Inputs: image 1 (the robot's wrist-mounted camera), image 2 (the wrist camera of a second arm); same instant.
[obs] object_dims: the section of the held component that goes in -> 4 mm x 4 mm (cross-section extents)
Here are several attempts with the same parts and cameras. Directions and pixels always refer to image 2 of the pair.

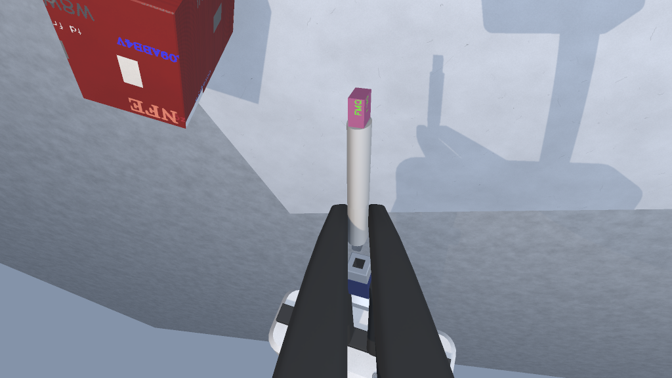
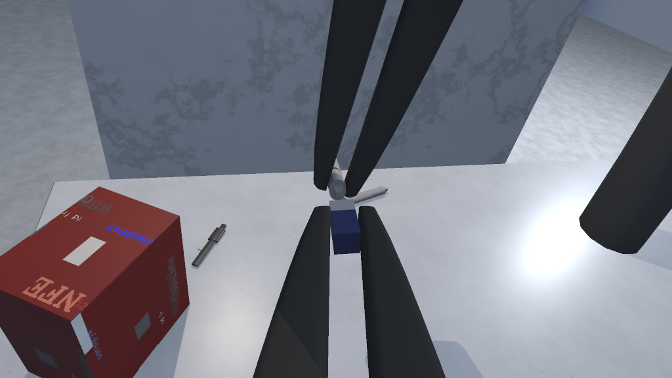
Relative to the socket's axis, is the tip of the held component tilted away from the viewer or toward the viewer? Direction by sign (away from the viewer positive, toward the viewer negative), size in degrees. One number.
-13.1
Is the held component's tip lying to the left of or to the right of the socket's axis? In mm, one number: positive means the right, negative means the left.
0
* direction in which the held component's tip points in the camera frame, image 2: [0.08, 0.30, -0.95]

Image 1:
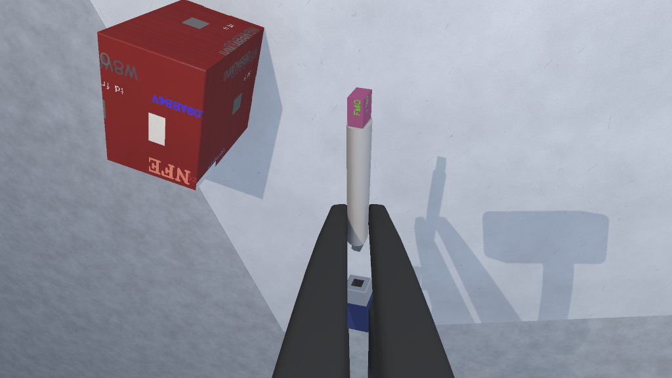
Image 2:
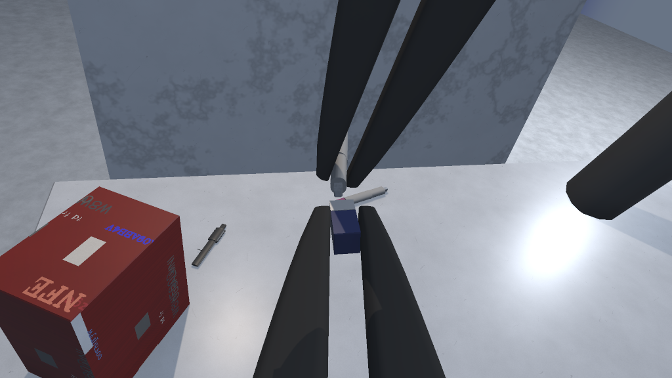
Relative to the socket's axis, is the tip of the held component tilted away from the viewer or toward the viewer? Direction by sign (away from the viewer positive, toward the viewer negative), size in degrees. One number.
7.7
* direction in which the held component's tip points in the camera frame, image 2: [-0.03, 0.64, -0.77]

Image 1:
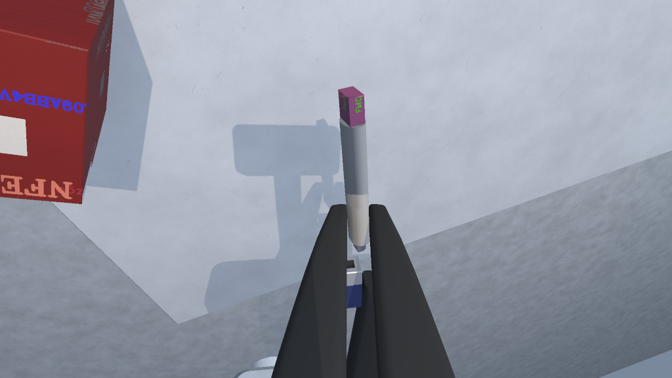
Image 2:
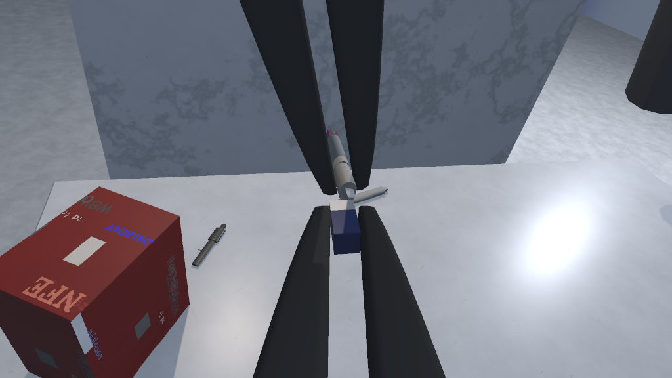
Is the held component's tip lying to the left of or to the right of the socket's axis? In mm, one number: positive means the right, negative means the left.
5
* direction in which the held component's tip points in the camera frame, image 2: [0.14, 0.51, -0.85]

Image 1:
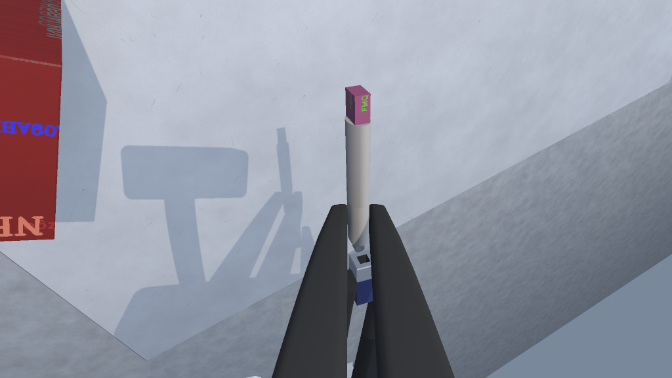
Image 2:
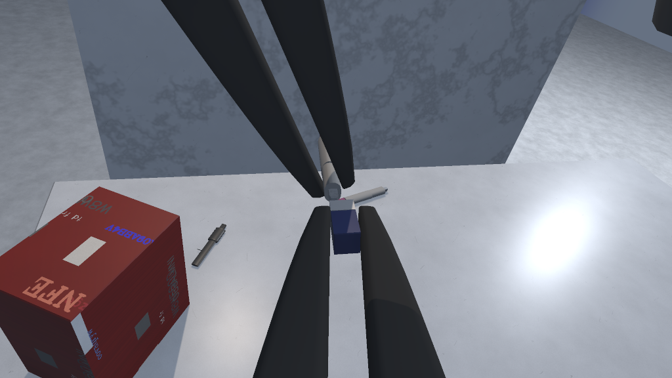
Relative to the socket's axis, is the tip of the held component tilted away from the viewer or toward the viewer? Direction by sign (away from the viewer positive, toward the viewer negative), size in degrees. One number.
0.0
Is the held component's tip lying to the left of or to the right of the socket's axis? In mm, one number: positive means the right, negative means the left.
-3
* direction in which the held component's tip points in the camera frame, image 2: [0.09, 0.51, -0.85]

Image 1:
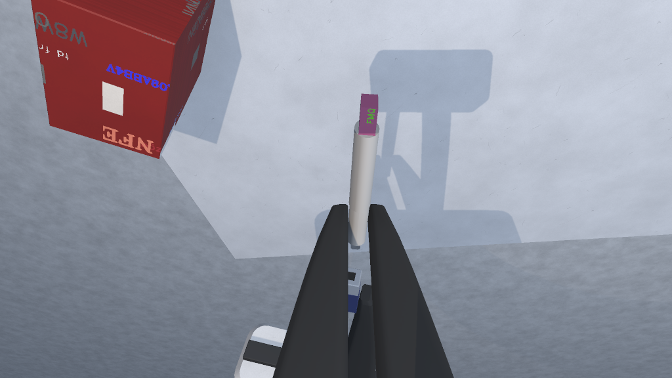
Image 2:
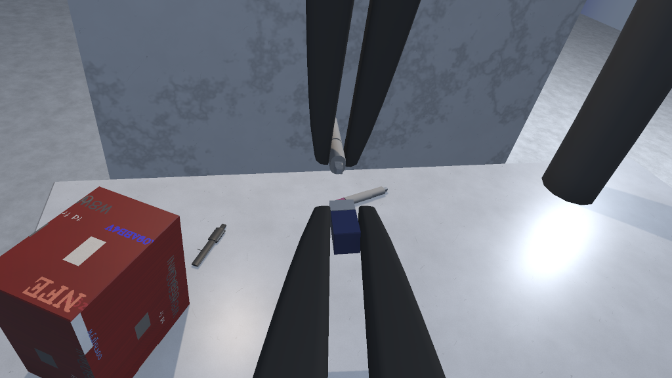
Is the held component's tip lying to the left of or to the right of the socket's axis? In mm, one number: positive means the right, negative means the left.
2
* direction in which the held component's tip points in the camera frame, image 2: [0.08, 0.51, -0.85]
